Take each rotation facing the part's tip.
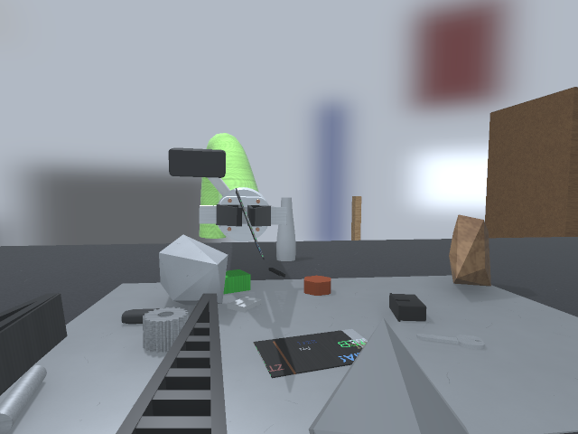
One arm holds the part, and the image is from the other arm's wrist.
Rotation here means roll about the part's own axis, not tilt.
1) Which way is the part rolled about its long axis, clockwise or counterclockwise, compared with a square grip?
Counterclockwise

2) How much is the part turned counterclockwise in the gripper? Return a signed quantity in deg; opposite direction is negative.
22
